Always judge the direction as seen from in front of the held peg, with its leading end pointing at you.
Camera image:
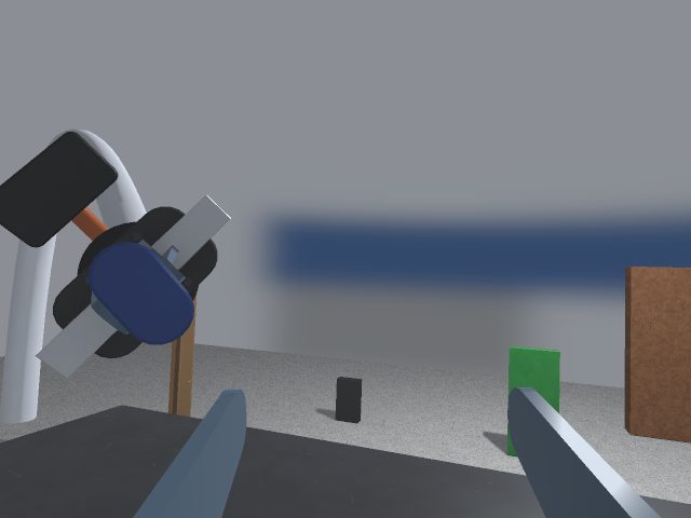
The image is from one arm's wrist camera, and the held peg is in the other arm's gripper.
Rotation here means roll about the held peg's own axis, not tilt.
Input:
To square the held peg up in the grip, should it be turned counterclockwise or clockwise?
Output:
Counterclockwise

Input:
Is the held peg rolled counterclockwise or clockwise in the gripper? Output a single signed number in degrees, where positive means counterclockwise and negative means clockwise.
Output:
-7
